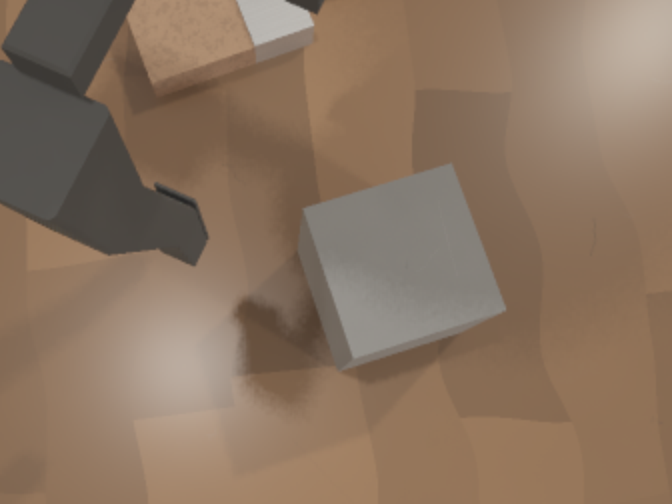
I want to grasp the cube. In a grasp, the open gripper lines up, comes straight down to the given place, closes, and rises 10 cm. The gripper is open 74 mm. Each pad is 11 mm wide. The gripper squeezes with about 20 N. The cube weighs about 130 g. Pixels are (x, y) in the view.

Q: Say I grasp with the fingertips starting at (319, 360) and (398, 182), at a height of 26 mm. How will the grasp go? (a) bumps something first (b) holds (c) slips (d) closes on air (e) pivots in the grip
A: c
